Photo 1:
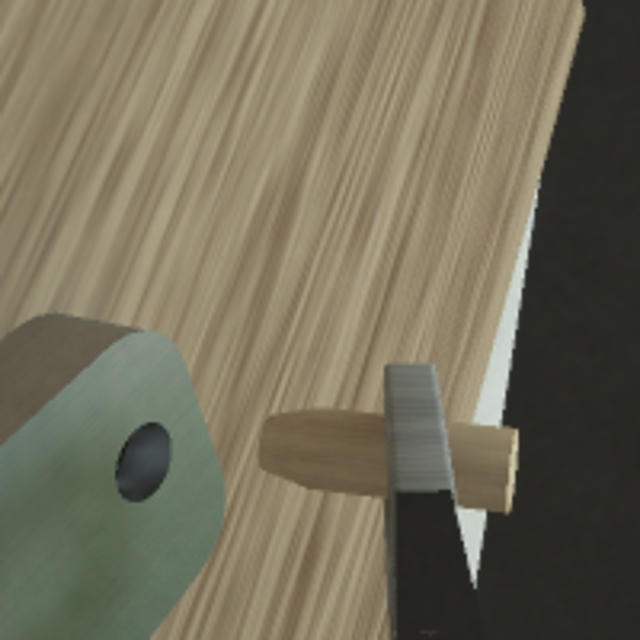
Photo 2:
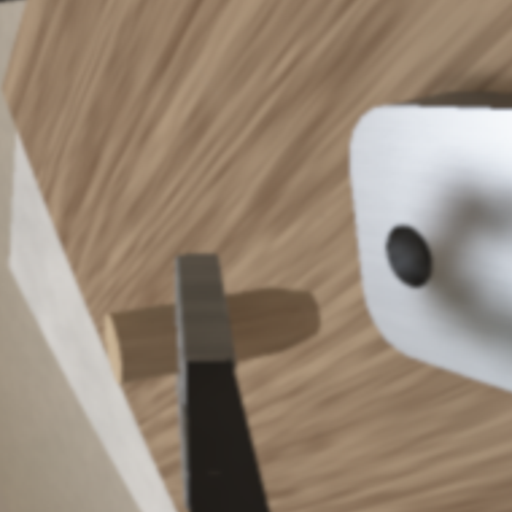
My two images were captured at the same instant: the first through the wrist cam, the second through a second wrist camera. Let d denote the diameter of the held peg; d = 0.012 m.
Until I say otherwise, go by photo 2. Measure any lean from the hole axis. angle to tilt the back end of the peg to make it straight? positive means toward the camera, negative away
+9°
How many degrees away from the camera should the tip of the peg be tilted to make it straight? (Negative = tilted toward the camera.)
9°
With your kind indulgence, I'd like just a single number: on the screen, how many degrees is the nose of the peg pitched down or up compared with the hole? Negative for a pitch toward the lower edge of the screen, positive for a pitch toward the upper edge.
-10°
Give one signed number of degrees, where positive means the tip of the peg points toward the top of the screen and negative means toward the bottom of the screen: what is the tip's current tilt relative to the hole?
-10
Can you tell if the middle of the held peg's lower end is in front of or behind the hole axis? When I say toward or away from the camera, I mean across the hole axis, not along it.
behind
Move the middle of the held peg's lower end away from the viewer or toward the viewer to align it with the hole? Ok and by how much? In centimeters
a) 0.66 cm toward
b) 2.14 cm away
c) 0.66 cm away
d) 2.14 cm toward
a
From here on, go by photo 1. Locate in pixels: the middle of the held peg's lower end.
(268, 442)
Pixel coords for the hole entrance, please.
(144, 462)
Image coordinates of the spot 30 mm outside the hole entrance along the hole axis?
(311, 504)
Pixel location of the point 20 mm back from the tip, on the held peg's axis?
(400, 457)
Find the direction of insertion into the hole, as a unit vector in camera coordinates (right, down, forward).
[-0.92, -0.14, 0.36]
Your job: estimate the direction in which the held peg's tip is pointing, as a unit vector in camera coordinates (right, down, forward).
[-0.99, -0.09, 0.13]
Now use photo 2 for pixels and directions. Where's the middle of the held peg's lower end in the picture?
(310, 313)
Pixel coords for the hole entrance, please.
(408, 256)
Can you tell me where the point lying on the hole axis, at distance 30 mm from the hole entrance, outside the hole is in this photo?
(282, 305)
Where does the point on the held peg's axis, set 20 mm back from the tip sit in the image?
(205, 333)
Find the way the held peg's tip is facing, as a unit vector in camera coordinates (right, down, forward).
[0.93, -0.12, 0.36]
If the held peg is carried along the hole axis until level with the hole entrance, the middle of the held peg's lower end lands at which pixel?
(393, 279)
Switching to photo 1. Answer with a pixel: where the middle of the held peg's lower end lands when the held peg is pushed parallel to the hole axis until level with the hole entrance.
(153, 415)
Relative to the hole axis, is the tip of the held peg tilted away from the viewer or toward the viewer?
toward
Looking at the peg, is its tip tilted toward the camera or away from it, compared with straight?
toward
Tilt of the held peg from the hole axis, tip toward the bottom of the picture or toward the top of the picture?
down
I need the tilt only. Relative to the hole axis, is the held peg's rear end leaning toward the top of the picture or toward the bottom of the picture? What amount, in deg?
6 deg up
